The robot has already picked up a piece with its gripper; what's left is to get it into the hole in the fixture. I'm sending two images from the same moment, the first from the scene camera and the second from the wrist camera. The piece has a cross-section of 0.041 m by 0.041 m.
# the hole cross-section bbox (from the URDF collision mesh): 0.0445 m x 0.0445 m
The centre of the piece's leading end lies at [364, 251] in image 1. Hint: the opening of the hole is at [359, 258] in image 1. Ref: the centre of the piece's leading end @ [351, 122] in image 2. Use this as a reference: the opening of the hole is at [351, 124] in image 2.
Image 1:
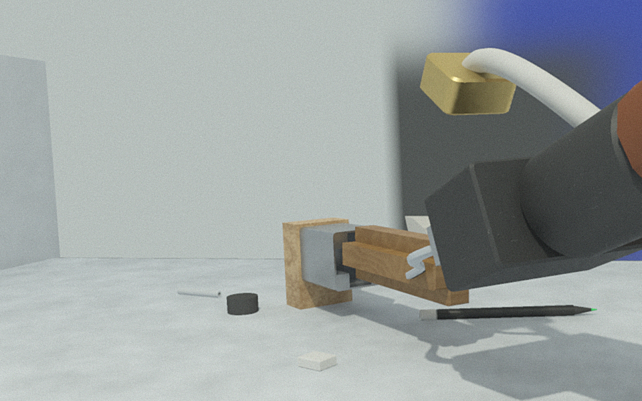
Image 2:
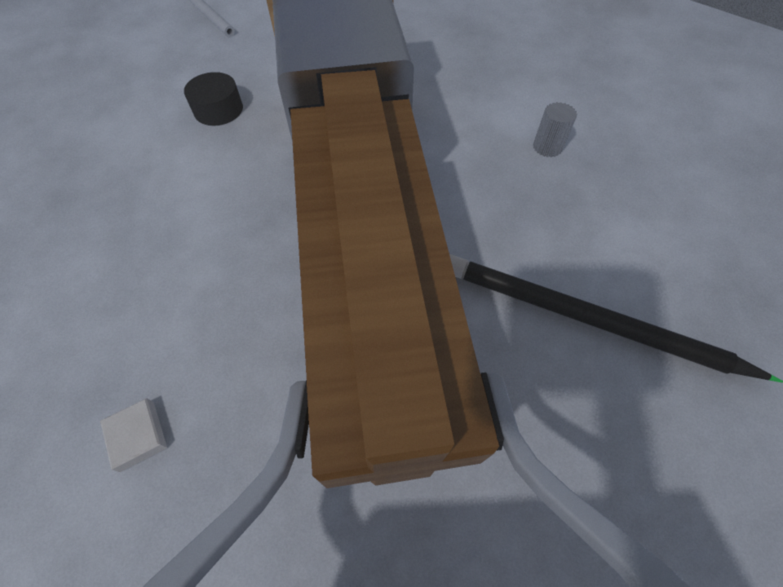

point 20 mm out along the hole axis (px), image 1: [373, 261]
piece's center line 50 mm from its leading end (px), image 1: [399, 259]
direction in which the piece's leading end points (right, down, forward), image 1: [-0.47, -0.06, 0.88]
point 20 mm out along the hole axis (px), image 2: [358, 160]
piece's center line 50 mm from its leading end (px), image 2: [368, 232]
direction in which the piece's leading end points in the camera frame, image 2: [-0.15, -0.86, 0.48]
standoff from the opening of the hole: 8.0 mm
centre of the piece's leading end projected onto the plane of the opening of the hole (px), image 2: [349, 108]
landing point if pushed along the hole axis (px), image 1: [358, 250]
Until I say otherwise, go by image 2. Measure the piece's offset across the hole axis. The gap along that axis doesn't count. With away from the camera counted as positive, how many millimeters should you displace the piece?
7.2 mm
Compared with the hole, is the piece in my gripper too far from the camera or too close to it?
It's too close to the camera.
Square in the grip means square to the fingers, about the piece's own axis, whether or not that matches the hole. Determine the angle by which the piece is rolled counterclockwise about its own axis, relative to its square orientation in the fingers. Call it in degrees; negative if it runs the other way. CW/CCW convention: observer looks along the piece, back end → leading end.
-2
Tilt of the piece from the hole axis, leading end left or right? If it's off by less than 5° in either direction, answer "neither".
neither
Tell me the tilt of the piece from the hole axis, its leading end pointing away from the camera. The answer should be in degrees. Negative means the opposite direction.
-1
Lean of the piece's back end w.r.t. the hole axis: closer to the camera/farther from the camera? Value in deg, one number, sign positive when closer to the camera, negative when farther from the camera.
-1
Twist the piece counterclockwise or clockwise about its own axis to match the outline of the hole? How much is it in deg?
counterclockwise, 1°
